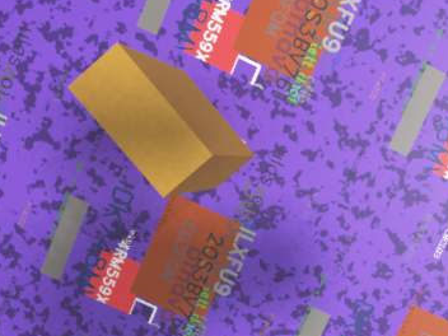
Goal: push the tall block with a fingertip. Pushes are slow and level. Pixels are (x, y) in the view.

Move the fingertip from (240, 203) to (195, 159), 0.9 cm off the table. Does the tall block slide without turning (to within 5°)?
No
